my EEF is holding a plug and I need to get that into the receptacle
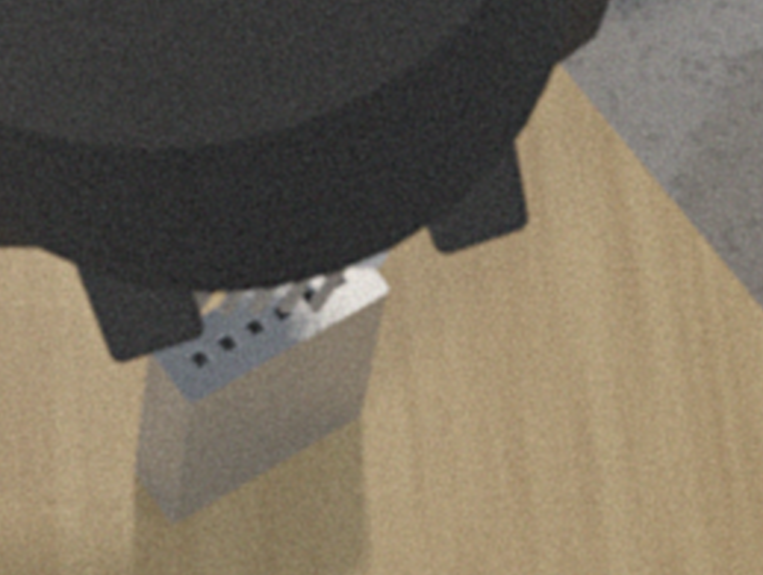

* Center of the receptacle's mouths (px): (268, 318)
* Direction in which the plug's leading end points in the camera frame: [-0.33, 0.68, 0.66]
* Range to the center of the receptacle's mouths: 52.4 cm
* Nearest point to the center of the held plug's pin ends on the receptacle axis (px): (283, 230)
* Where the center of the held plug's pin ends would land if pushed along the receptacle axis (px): (226, 396)
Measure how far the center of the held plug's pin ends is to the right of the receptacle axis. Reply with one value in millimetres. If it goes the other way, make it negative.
-3
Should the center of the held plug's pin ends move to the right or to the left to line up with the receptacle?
Right
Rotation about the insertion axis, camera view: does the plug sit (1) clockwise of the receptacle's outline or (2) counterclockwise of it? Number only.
1
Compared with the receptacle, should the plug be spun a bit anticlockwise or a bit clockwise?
anticlockwise
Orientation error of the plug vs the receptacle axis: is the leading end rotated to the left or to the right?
Left
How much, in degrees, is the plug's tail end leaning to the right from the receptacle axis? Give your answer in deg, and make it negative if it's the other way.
+17
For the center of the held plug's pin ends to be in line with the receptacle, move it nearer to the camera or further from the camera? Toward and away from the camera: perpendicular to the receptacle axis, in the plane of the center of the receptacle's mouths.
Further
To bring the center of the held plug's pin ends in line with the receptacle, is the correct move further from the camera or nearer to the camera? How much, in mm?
Further, 10 mm
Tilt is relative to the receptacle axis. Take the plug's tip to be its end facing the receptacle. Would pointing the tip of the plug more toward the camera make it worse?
Yes
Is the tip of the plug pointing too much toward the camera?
Yes
